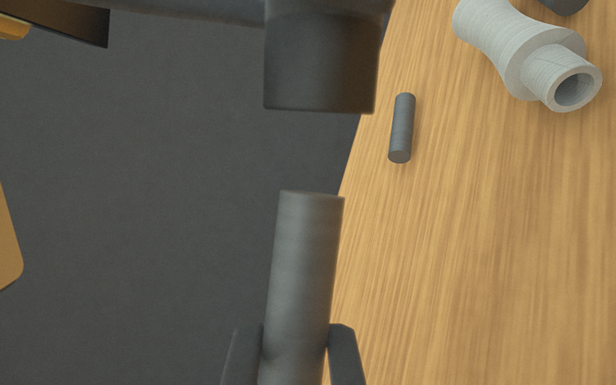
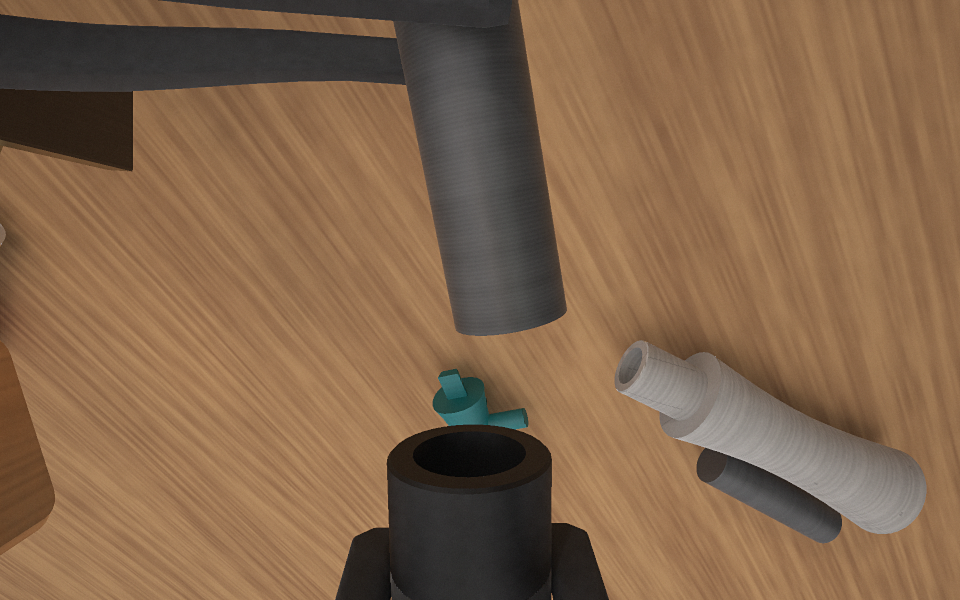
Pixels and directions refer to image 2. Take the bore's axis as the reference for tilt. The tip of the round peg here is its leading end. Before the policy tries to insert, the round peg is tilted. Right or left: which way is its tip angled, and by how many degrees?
Right, 10 degrees
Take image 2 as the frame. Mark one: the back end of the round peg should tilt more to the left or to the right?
right
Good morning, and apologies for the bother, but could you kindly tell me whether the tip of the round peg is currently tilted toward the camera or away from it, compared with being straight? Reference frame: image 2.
Away
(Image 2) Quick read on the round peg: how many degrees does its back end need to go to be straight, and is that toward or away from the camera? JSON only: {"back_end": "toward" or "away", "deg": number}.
{"back_end": "away", "deg": 5}
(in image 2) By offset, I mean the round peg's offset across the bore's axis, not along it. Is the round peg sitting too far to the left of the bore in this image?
No
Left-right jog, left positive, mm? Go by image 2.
4.9 mm
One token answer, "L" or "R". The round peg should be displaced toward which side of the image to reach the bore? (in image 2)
L
